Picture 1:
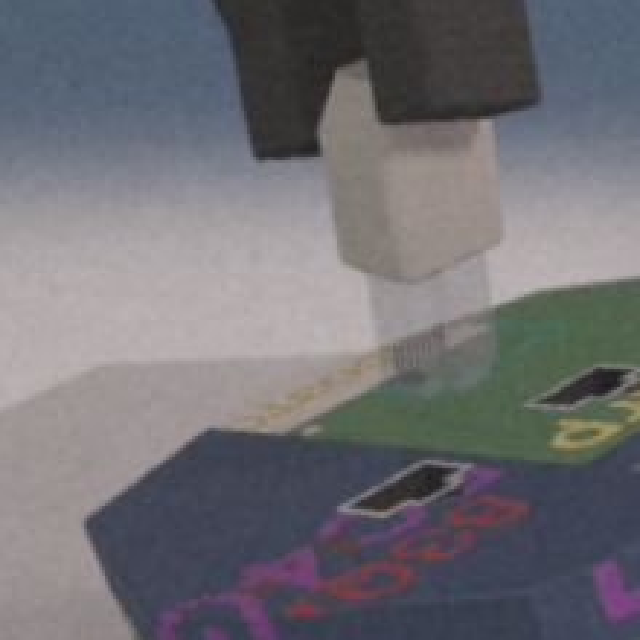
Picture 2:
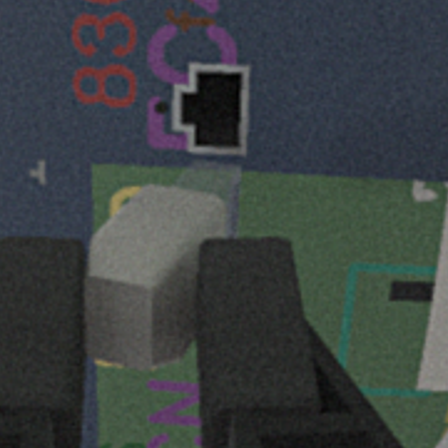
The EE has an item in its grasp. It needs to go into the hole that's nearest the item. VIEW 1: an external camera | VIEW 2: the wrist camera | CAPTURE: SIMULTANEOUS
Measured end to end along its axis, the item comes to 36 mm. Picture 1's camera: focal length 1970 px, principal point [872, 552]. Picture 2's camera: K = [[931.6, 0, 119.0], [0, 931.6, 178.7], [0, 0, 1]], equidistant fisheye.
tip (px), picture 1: [442, 373]
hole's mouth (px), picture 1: [405, 487]
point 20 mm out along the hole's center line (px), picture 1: [350, 320]
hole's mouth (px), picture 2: [218, 109]
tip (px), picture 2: [217, 200]
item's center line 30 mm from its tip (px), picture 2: [138, 298]
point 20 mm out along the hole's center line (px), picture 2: [208, 159]
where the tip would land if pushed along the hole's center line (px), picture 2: [221, 174]
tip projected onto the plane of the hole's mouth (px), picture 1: [466, 450]
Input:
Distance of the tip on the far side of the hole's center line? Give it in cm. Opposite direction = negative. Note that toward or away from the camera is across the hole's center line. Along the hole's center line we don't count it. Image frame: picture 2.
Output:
1.00
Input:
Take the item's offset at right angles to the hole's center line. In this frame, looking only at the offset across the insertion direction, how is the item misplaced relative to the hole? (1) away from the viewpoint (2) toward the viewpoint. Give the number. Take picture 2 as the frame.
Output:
1
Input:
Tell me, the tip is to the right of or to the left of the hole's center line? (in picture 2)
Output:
right
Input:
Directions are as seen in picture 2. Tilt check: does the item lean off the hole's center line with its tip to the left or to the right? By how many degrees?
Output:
right, 14°
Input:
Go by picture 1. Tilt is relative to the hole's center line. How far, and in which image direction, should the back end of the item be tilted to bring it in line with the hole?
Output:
8° to the left
